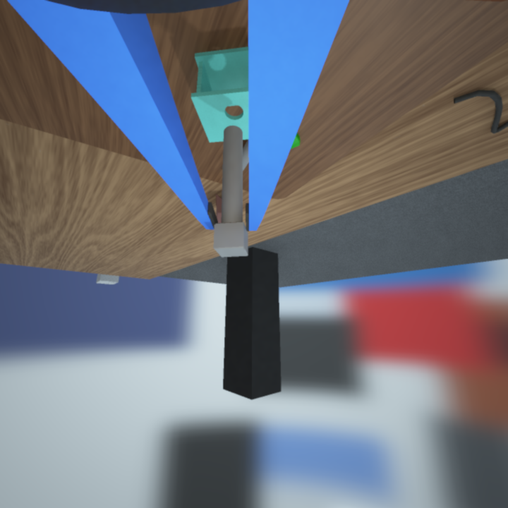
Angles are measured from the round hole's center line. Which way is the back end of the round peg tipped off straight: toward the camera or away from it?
The back end is tipped toward the camera.
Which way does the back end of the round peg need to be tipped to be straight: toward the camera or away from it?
The back end needs to be tipped away from the camera.
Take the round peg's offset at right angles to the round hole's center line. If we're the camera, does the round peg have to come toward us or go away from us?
away from us
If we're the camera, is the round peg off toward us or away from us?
toward us
